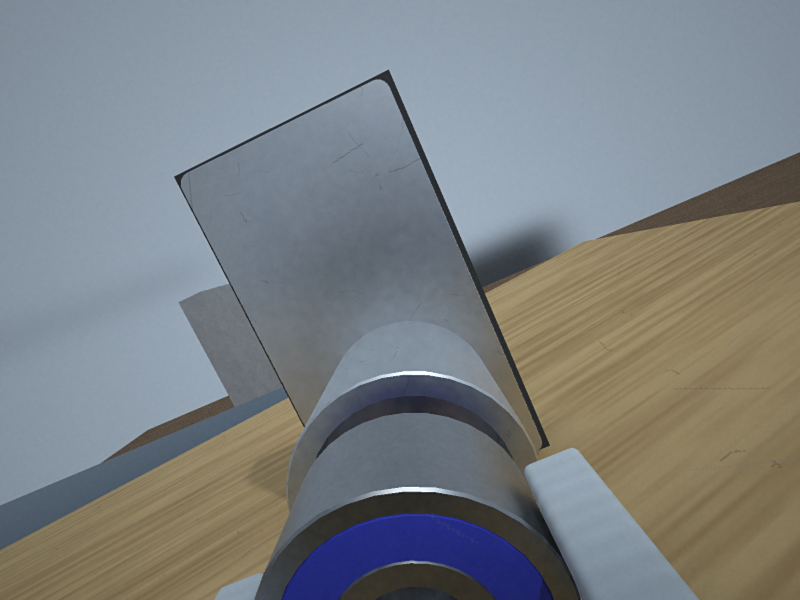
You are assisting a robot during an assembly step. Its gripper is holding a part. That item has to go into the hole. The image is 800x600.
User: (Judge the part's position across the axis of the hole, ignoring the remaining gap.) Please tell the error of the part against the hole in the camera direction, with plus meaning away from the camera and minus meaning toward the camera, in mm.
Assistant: -1.7 mm
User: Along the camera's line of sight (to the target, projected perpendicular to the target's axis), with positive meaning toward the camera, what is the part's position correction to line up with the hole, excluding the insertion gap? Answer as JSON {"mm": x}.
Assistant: {"mm": -1.7}
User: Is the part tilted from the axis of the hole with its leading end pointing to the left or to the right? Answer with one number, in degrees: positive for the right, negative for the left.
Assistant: 0.2
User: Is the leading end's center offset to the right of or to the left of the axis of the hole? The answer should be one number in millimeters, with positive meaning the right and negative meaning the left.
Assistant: -0.1
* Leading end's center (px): (414, 525)
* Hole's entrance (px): (414, 496)
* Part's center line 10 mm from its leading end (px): (415, 579)
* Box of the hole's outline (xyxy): [309, 396, 519, 589]
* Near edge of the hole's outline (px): (411, 396)
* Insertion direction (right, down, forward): [0.02, -0.15, 0.99]
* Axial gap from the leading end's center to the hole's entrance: 9.7 mm
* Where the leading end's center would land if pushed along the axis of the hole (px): (413, 487)
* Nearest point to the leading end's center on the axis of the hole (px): (415, 535)
